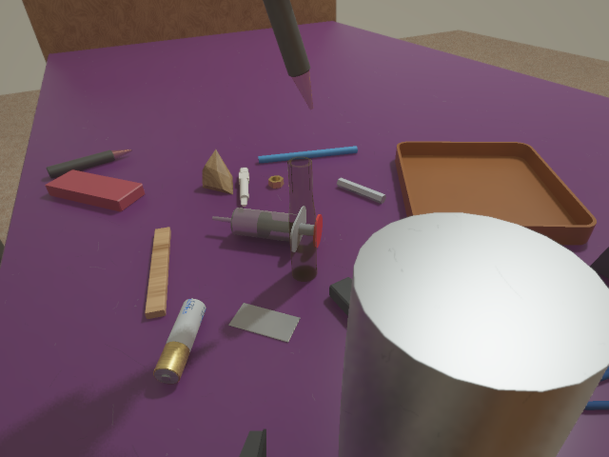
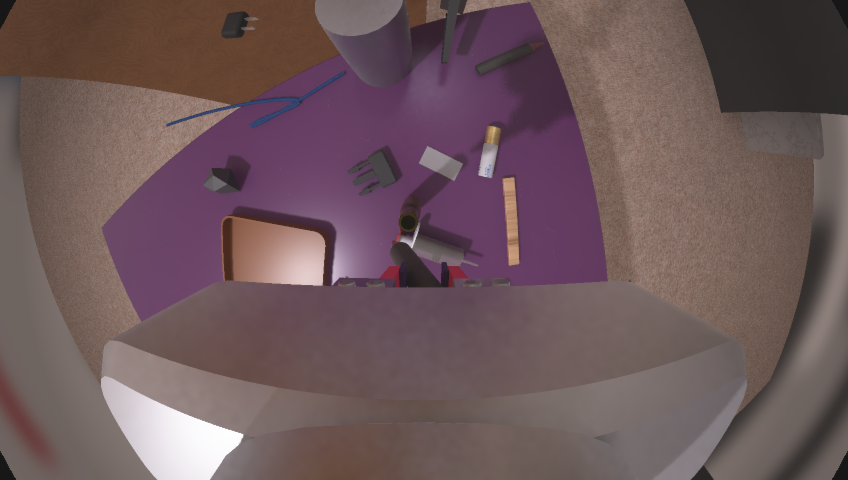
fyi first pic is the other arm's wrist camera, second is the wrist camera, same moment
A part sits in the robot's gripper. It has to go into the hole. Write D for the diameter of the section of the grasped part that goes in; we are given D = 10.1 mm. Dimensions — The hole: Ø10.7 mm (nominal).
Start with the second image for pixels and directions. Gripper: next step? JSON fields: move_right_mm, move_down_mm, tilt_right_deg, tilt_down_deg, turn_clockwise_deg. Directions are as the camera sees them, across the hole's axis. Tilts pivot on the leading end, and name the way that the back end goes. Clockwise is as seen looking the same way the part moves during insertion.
{"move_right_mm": 8.3, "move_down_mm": -6.3, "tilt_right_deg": -16, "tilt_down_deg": -2, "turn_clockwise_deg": 0}
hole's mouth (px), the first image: (299, 161)
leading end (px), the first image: (311, 108)
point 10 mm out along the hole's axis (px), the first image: (299, 145)
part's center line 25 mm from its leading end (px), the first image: (297, 63)
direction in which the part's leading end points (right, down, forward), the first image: [0.31, 0.77, 0.55]
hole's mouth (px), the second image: (408, 222)
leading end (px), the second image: (393, 241)
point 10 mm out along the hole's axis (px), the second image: (407, 225)
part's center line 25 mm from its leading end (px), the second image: (402, 254)
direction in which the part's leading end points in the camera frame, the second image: [-0.29, -0.28, 0.91]
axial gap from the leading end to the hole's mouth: 28.3 mm
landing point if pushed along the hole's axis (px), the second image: (396, 231)
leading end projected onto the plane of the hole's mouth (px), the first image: (312, 155)
